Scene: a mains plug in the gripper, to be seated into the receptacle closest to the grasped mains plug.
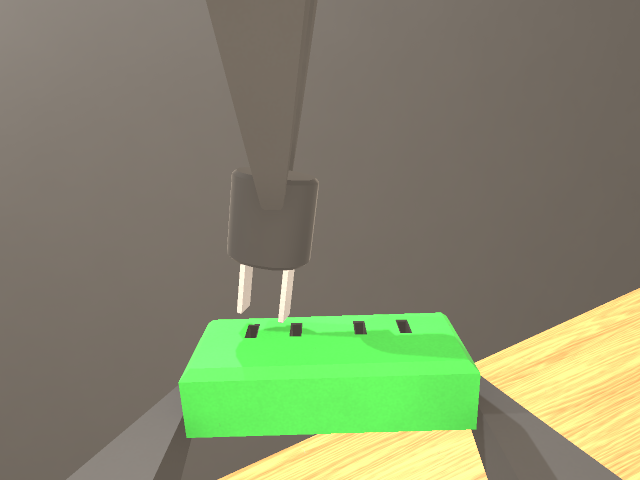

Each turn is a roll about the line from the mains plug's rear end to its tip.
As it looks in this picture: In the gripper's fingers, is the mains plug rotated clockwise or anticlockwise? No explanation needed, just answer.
Clockwise
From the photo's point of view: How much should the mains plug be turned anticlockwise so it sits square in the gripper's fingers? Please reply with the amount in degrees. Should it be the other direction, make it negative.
14
